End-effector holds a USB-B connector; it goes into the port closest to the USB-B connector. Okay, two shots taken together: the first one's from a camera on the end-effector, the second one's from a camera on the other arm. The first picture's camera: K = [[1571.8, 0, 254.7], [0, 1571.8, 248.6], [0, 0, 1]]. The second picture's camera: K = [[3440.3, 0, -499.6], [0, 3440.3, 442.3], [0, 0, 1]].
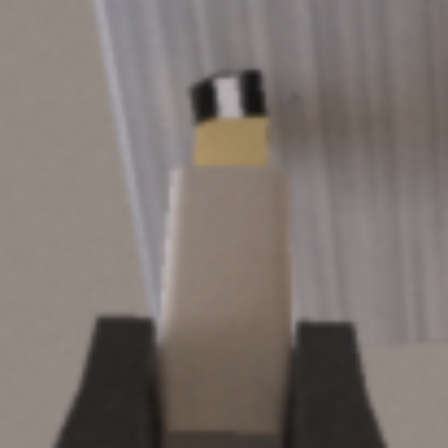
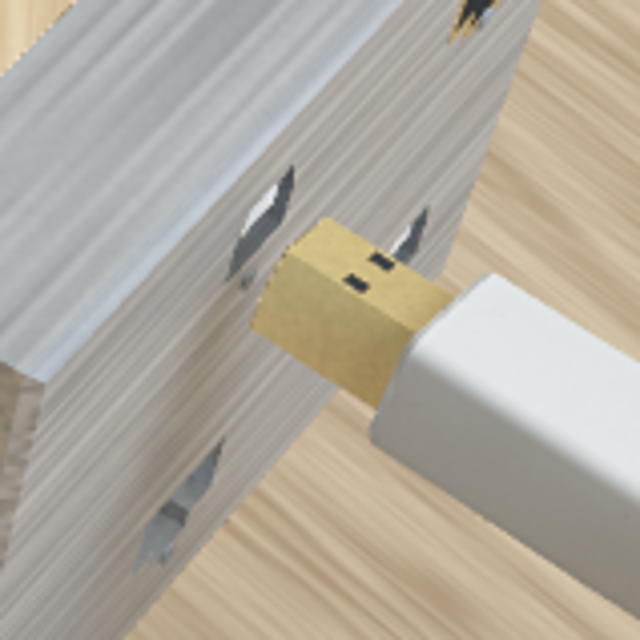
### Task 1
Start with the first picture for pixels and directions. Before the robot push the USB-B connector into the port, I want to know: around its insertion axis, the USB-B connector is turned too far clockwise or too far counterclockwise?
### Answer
Too far clockwise
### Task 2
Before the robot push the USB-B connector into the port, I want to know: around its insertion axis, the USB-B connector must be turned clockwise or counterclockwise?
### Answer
Counterclockwise
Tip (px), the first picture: [231, 148]
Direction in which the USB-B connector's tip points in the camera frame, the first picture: [0.00, -0.59, 0.80]
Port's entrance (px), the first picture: [229, 108]
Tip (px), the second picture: [290, 267]
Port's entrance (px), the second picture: [263, 221]
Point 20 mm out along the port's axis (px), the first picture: [222, 208]
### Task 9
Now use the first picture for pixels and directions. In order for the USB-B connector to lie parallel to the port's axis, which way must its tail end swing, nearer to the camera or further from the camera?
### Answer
Nearer
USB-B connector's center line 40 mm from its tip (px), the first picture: [223, 408]
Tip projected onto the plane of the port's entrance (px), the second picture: [245, 241]
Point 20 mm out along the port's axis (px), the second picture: [497, 354]
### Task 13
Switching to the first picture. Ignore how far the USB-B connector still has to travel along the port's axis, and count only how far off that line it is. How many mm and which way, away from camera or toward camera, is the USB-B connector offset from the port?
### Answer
2.5 mm away from the camera.
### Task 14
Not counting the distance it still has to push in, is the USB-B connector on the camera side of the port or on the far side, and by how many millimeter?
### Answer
On the far side, 2.5 mm.
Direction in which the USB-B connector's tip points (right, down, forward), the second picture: [-0.73, -0.55, 0.39]
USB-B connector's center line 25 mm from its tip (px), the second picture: [578, 452]
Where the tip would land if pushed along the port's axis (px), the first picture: [232, 129]
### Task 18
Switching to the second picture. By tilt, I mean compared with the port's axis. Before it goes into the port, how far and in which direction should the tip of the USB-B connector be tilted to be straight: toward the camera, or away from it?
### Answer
2° toward the camera
